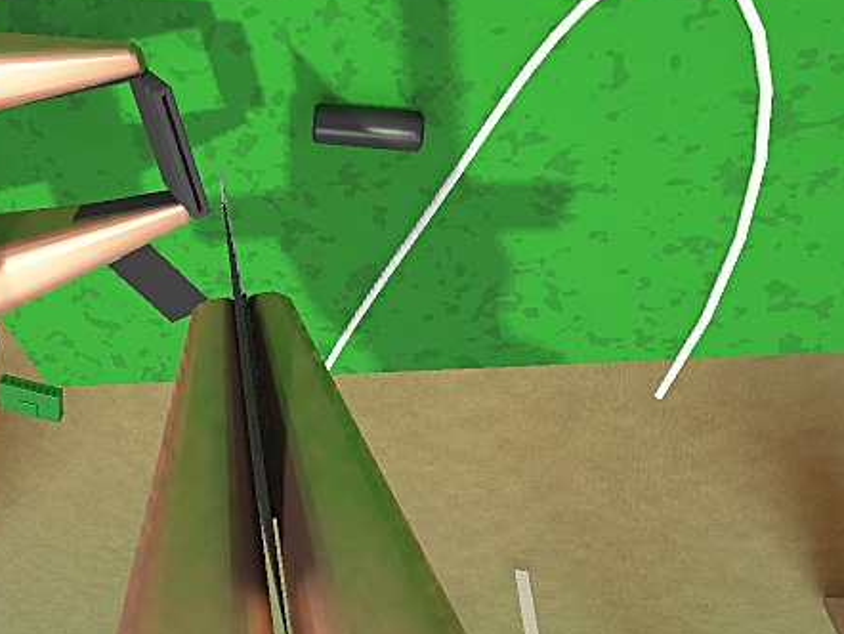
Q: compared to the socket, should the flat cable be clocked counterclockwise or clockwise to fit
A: counterclockwise
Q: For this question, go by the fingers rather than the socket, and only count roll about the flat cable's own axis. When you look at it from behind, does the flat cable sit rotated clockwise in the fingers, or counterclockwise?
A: counterclockwise
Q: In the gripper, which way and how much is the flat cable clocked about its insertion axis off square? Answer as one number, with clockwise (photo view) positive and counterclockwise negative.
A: -2°
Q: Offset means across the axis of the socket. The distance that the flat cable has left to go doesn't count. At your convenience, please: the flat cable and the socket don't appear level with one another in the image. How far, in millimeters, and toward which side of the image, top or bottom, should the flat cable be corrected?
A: Toward the top, 4.1 mm
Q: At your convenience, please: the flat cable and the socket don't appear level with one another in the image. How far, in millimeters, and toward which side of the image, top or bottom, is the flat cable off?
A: Toward the bottom, 4.1 mm
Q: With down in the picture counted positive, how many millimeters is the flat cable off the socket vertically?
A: 4.1 mm
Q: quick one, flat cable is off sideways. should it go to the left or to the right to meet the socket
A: to the right
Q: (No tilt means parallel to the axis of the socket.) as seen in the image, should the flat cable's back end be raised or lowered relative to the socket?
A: it should be raised.
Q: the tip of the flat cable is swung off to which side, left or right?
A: right
